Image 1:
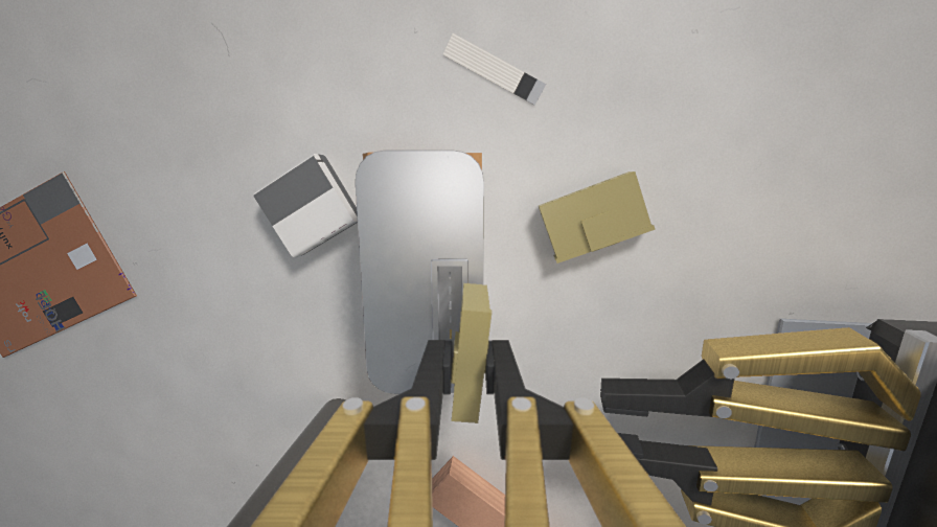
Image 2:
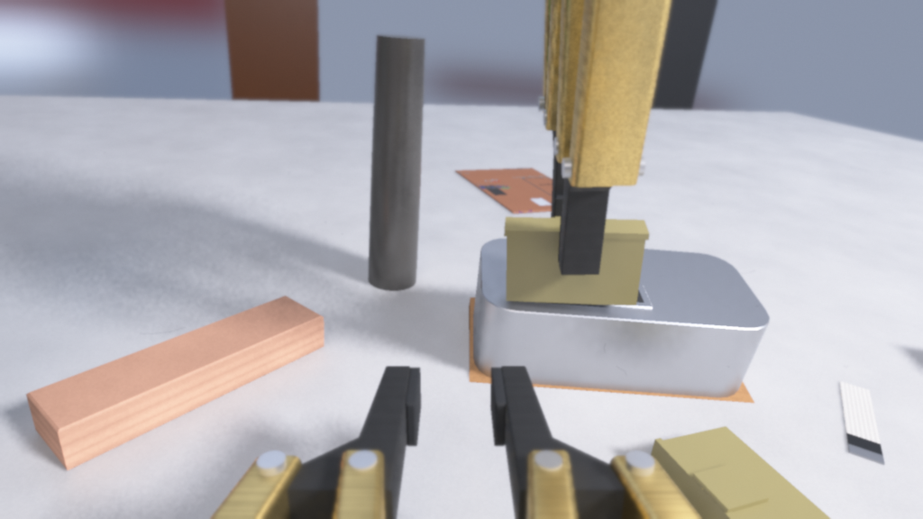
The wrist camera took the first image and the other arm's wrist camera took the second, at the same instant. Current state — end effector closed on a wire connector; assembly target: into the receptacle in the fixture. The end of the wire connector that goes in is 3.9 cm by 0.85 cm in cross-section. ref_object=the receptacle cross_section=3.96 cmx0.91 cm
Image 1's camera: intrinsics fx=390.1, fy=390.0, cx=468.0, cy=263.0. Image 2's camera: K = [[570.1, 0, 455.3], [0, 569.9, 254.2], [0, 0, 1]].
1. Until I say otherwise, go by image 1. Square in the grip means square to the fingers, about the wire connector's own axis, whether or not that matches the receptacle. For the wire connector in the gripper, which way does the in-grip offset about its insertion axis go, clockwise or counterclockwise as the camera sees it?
clockwise
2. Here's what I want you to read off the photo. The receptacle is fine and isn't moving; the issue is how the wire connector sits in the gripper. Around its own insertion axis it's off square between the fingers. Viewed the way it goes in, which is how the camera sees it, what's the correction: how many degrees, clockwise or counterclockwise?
5 degrees counterclockwise
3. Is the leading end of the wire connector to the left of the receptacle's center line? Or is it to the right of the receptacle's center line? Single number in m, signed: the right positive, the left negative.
0.007
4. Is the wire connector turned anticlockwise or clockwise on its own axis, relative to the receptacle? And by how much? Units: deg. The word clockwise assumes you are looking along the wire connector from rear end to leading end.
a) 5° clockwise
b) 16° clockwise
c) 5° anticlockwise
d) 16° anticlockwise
a
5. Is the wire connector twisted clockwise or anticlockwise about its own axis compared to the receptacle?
clockwise
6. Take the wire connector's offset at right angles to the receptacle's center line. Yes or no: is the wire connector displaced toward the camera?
No
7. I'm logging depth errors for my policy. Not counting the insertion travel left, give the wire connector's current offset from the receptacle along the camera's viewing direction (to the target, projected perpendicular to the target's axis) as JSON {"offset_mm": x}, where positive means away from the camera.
{"offset_mm": 5}
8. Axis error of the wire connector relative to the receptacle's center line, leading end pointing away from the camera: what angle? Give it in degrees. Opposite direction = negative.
-6
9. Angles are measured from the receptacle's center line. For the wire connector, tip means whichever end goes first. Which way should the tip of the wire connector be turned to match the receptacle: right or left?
Left
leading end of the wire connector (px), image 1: [470, 332]
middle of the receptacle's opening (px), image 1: [450, 317]
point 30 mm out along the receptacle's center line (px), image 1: [449, 351]
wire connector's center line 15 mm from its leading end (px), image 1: [470, 353]
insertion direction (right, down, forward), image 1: [-0.04, -0.21, 0.98]
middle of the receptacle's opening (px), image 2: [580, 290]
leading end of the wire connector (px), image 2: [569, 296]
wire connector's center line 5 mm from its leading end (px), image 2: [570, 282]
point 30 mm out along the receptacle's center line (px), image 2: [599, 207]
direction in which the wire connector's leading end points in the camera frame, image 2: [0.03, 0.87, 0.49]
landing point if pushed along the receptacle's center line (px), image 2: [568, 302]
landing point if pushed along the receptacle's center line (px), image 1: [470, 329]
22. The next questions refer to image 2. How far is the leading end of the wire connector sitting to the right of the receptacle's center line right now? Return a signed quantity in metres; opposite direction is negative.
-0.003
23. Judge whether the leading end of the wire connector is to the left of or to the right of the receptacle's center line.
left
